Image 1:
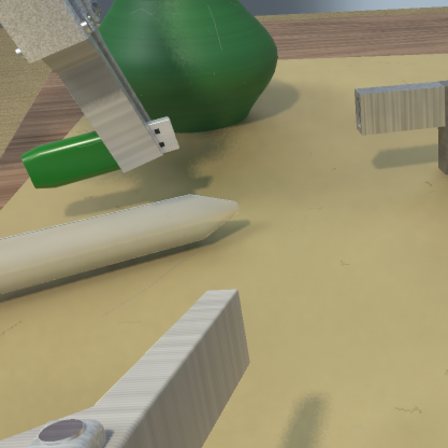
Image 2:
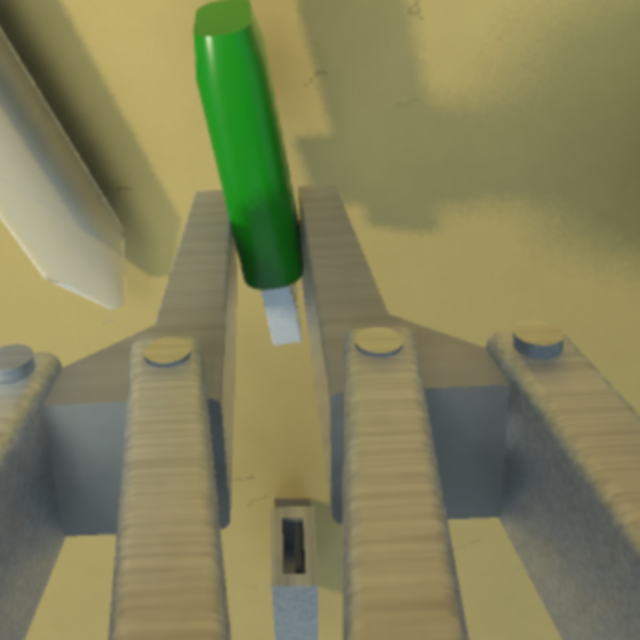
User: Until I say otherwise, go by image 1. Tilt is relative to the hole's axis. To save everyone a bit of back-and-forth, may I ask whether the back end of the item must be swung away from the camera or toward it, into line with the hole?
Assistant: Away

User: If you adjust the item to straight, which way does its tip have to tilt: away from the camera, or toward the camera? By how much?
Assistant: Toward the camera, 5 degrees

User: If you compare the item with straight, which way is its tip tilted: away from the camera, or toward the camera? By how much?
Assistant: Away from the camera, 5 degrees

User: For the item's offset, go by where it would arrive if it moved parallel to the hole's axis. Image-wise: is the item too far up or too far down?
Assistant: Too far down

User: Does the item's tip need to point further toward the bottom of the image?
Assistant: Yes
